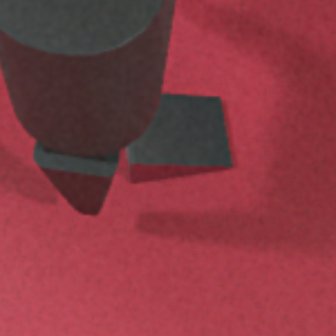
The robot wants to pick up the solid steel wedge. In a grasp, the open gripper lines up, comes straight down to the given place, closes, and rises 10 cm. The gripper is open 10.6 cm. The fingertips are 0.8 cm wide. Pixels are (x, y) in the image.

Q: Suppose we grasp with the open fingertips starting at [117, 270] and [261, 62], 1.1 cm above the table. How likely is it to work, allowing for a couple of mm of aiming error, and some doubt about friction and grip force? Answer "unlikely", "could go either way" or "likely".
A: unlikely
